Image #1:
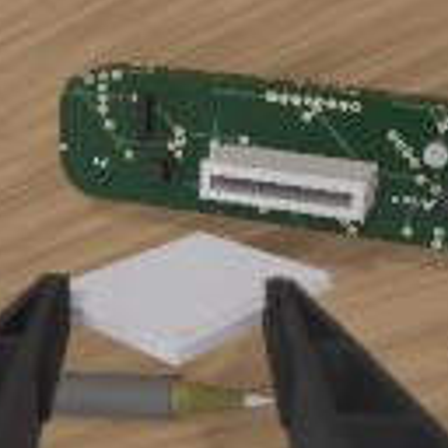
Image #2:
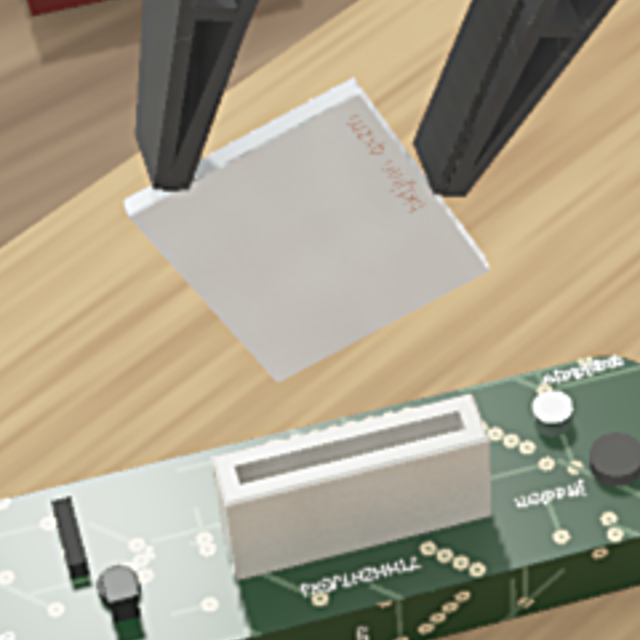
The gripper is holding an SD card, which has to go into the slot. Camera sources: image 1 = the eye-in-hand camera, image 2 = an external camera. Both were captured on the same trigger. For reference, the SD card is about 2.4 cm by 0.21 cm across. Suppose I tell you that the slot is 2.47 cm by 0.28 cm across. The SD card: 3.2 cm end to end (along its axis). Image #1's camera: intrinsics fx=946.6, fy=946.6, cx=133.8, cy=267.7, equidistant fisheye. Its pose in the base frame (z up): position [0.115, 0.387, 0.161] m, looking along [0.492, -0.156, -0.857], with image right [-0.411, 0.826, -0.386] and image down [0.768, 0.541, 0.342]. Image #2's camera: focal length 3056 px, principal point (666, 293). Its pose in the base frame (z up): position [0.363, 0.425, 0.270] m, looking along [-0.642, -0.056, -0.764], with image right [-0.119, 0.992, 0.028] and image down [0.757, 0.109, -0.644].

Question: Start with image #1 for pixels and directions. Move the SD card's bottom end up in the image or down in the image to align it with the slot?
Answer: up

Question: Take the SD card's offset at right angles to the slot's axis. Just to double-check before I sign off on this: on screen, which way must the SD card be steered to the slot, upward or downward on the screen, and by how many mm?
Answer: Upward, 3.1 mm

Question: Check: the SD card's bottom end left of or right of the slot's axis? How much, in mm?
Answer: 3.5 mm right

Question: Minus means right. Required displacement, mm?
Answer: 3.5 mm

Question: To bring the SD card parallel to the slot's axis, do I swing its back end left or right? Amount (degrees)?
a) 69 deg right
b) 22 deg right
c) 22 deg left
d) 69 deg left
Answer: b

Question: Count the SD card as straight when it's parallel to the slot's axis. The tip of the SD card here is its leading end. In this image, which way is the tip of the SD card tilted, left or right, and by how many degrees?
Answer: Right, 22 degrees
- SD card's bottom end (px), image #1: (262, 257)
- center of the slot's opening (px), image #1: (280, 191)
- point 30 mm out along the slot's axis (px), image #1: (226, 249)
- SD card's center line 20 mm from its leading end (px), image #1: (169, 298)
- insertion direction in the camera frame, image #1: [0.39, -0.34, 0.86]
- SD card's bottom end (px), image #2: (381, 320)
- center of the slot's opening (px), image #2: (350, 447)
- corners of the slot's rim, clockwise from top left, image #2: (232, 465), (459, 409), (466, 429), (239, 485)
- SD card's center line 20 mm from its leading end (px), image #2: (296, 215)
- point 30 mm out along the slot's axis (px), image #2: (334, 261)
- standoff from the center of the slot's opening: 23.3 mm
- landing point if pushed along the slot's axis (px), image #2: (391, 461)
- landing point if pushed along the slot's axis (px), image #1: (299, 211)
